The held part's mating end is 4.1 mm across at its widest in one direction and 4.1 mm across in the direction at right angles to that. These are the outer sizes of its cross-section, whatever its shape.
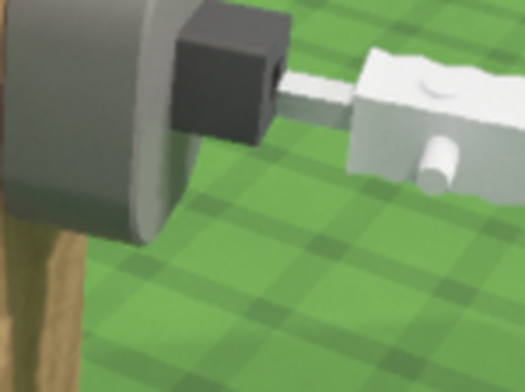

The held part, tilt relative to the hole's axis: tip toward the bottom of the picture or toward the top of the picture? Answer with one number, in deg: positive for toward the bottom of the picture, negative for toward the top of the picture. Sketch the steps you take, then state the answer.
Tip at (280, 94)
20 mm back along its center line: (443, 127)
If it were straight, that would be at (443, 127)
The difference has a component of 0.3 px toward the top of the picture
At about 8.39 px/mm, that's 0.3 / 8.39 = 0.0 mm
Its back end leans asin(0.0 / 20) = 0° that way
Answer: 0
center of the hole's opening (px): (275, 80)
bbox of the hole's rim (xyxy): [268, 55, 281, 105]
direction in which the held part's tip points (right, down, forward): [-0.96, -0.19, 0.20]
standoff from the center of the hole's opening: 0.2 mm
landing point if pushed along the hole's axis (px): (279, 93)
